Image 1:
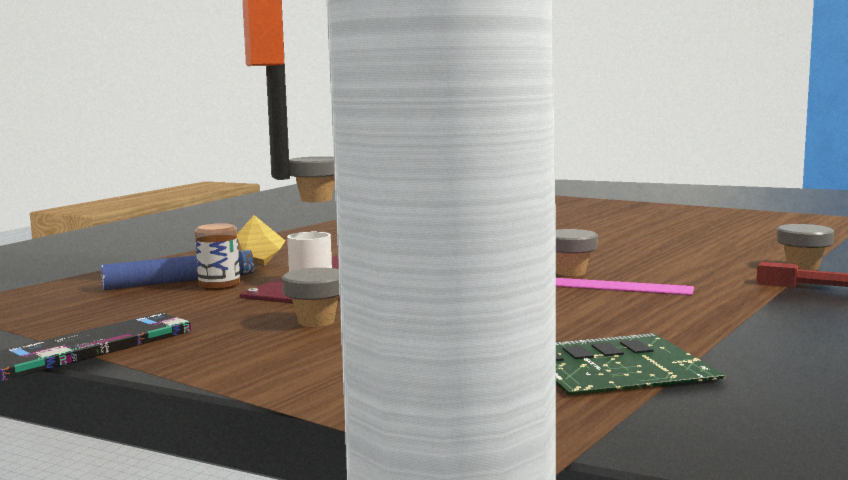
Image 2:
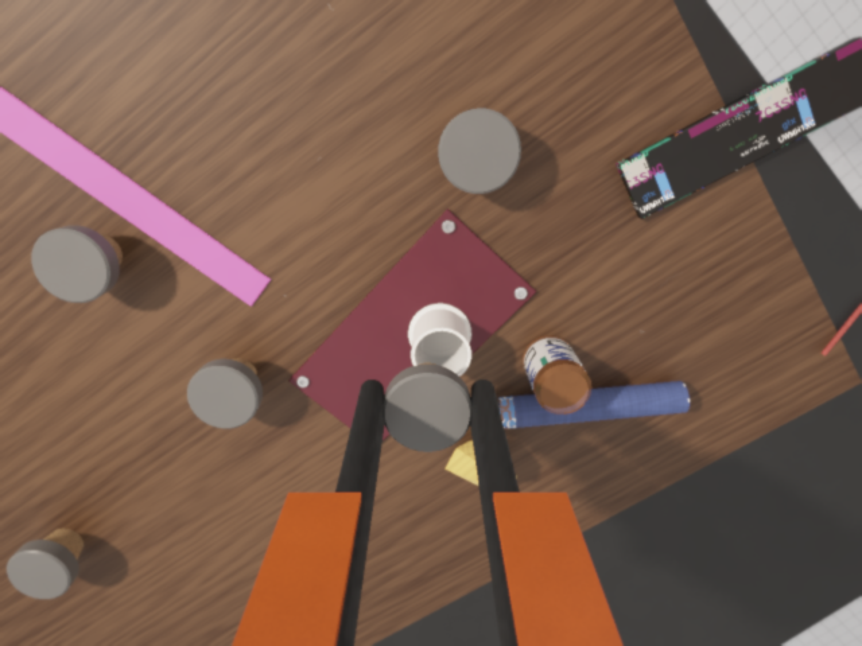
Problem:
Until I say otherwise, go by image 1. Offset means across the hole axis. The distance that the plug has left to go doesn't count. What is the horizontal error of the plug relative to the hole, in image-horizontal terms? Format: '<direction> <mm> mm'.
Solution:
right 5.4 mm
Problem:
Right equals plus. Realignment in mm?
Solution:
-5.4 mm
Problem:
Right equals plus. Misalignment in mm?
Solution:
5.4 mm
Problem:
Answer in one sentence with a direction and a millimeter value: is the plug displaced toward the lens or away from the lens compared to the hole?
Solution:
It is displaced 3.9 mm away from the lens.
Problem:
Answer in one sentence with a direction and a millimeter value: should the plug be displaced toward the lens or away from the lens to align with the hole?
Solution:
It should be displaced 3.9 mm toward the lens.
